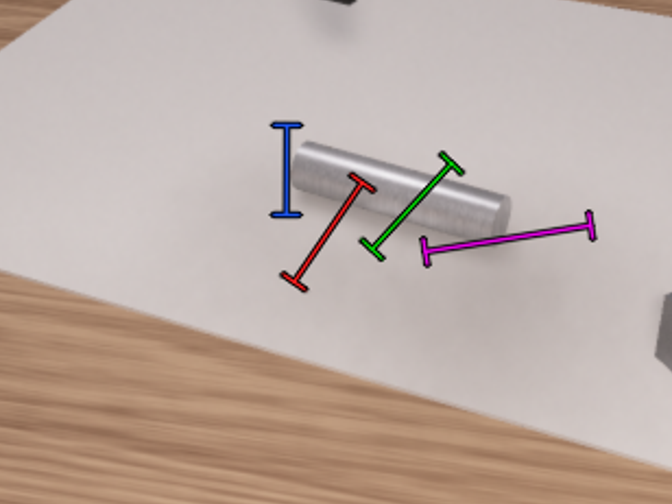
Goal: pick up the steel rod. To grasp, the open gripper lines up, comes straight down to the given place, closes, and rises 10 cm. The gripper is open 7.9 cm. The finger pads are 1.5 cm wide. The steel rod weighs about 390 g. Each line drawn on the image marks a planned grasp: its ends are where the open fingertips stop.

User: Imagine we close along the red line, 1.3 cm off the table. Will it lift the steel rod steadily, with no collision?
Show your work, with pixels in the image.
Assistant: Open fingertips: (294, 281) and (362, 182)
Way in: a finger hits the steel rod at (376, 165).
Answer: No.
